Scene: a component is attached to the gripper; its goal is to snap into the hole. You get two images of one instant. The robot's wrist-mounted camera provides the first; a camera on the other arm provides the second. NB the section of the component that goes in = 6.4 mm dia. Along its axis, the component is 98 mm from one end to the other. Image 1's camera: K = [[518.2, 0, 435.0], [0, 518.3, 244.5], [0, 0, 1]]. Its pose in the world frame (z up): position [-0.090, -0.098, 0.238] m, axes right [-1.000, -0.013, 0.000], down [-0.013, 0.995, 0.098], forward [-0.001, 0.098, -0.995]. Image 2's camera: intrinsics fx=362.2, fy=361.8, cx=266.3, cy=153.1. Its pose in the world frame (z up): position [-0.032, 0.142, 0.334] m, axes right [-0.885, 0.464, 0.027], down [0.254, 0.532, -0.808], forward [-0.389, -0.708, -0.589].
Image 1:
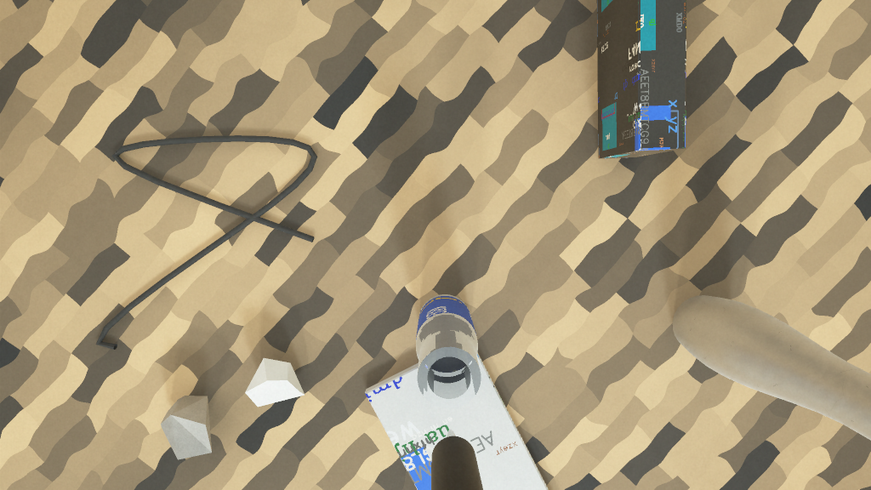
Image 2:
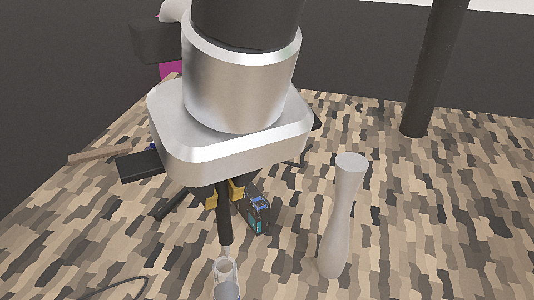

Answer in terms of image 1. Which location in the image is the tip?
(450, 431)
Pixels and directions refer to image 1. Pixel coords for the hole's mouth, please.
(449, 377)
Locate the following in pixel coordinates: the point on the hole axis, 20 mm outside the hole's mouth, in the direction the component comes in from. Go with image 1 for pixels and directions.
(451, 403)
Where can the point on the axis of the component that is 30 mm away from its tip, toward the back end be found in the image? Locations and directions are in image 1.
(455, 474)
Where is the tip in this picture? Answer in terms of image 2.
(228, 260)
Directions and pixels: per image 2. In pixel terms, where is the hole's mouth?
(224, 265)
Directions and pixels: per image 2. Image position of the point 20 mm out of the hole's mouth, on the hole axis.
(223, 250)
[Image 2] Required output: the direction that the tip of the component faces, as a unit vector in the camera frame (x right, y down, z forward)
[0.03, 0.87, 0.49]
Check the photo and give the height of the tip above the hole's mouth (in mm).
17.8 mm
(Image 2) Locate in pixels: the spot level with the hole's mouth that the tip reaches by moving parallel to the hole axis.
(229, 274)
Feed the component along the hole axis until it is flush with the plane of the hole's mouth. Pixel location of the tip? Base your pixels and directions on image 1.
(449, 406)
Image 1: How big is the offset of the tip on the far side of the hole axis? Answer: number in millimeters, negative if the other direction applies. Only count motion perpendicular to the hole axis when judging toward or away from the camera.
9.3
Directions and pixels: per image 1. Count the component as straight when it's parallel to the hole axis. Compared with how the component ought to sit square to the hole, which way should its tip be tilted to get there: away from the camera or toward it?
Toward it
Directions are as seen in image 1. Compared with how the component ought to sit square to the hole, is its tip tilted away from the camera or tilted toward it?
Away from the camera
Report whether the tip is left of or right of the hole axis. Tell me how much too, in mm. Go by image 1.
Left, 0.7 mm
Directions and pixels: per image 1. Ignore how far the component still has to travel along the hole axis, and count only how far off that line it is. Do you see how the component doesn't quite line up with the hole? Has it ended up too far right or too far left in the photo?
It's ended up too far left.
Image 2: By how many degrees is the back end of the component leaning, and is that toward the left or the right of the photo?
2°, toward the left.
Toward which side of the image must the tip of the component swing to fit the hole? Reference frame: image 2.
Left
